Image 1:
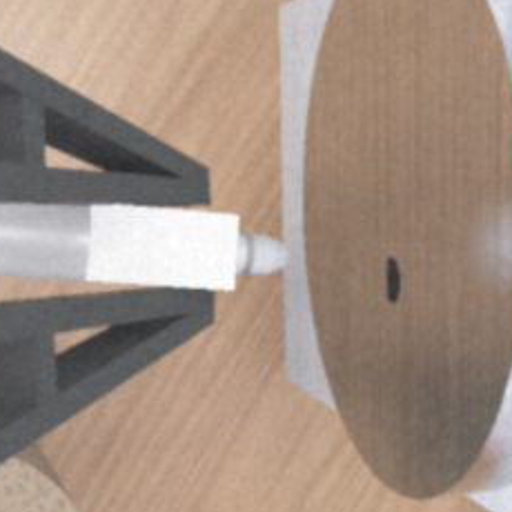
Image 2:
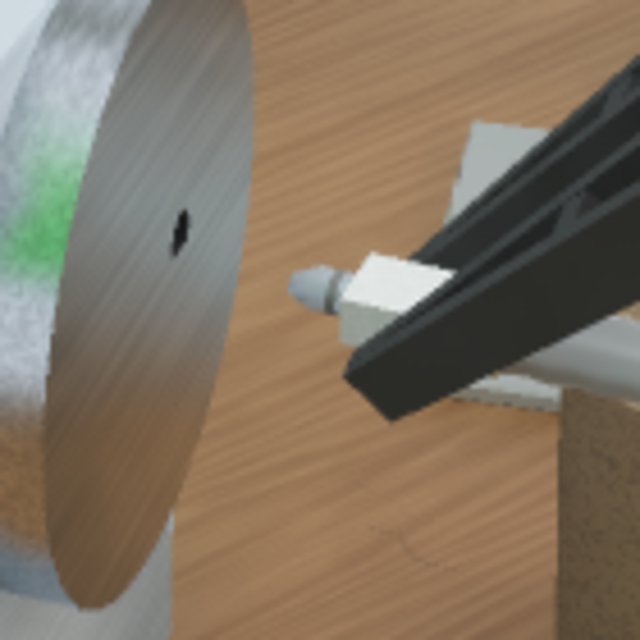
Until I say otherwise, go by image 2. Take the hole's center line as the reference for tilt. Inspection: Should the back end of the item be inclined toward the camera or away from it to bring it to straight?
The back end should be inclined 6° away from the camera.
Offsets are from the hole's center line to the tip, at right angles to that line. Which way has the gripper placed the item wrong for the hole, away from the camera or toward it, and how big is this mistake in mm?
Toward the camera, 1.8 mm.
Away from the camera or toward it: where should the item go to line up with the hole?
Away from it
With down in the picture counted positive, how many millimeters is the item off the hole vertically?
2.3 mm
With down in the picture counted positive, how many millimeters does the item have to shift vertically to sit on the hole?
-2.3 mm
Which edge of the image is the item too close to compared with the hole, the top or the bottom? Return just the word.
bottom
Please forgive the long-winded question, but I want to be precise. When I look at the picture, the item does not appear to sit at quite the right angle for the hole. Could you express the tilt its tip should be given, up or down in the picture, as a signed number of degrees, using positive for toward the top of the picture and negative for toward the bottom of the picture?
-2°
